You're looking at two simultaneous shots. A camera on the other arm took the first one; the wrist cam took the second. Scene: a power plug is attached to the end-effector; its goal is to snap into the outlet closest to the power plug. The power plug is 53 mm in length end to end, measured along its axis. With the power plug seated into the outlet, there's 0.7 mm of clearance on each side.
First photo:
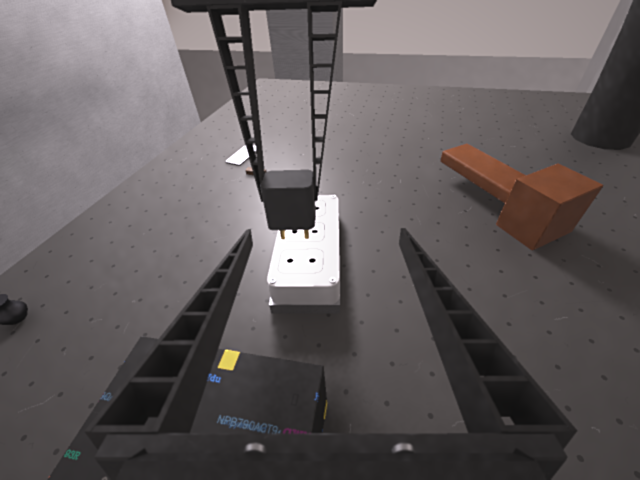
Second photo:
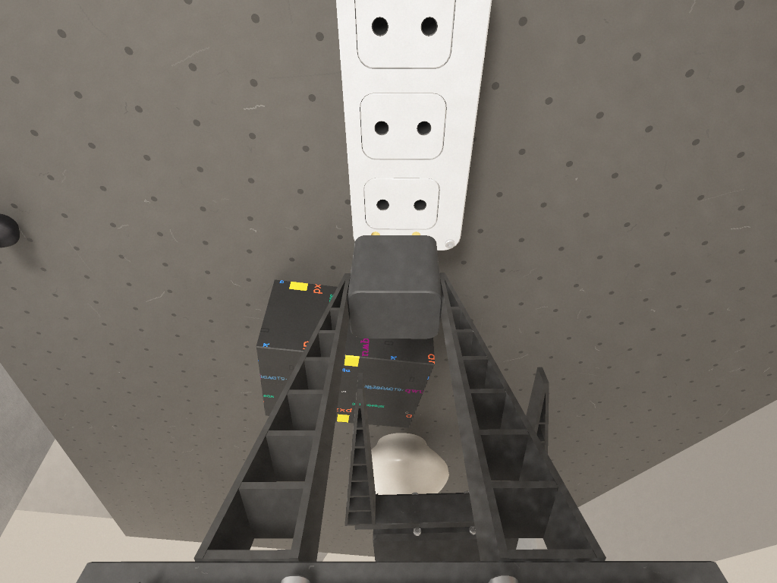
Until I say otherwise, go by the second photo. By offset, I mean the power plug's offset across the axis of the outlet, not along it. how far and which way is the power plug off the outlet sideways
2.6 mm left

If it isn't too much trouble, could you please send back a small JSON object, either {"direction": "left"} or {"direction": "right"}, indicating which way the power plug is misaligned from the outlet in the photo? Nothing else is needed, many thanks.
{"direction": "left"}

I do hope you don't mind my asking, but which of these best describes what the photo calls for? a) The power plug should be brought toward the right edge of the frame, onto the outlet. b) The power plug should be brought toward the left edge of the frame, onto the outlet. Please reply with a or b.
a
